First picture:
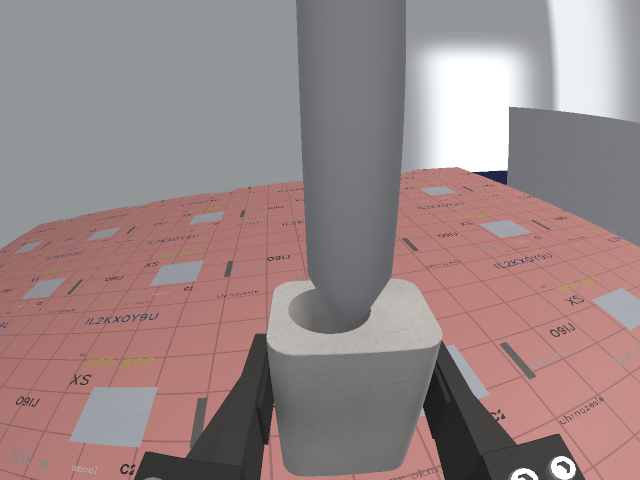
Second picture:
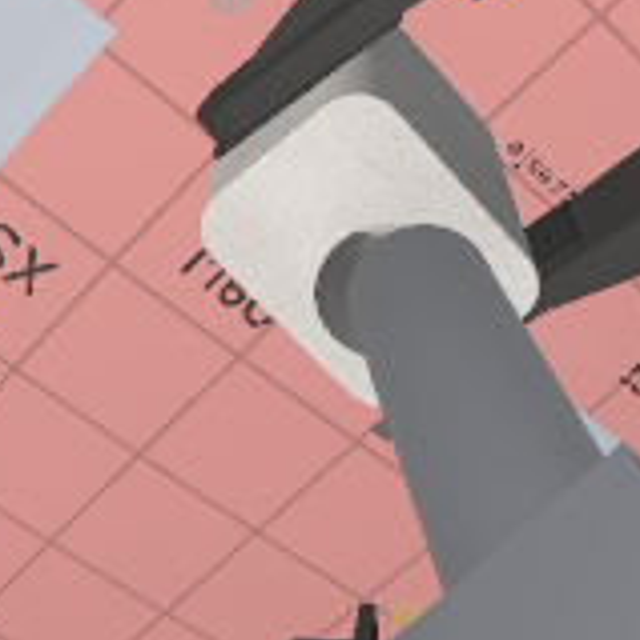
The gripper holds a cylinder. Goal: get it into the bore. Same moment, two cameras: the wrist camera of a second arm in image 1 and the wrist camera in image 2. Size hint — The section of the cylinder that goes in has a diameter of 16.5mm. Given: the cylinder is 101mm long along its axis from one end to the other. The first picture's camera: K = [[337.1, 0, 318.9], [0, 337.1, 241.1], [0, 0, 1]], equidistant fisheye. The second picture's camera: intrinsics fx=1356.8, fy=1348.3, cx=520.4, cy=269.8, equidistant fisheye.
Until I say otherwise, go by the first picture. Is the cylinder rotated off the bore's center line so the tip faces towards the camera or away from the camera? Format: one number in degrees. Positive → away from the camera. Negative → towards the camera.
7

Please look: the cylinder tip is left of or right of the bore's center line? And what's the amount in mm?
4.2 mm right

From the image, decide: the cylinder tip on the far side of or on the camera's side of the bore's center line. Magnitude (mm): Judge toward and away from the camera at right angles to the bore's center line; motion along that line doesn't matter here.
4.7 mm to the camera's side

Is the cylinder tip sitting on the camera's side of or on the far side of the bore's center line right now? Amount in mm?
4.7 mm to the camera's side

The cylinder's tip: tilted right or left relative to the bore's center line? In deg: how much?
1° right
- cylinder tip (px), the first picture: [348, 307]
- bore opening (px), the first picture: [329, 308]
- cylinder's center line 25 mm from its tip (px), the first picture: [351, 197]
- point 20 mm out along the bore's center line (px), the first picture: [330, 226]
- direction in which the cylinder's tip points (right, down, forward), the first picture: [0.02, 0.87, 0.50]
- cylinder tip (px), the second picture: [405, 260]
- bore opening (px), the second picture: [391, 293]
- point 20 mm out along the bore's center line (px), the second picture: [399, 373]
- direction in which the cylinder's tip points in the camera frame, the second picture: [-0.24, -0.37, 0.90]
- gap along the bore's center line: 3.6 mm
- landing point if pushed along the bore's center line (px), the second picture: [404, 248]
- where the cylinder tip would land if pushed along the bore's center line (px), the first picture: [347, 320]

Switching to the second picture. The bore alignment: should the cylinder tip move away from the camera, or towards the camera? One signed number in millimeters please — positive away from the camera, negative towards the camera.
5.9

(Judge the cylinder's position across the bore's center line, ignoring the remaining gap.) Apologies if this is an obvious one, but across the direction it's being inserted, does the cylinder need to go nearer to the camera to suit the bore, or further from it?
further
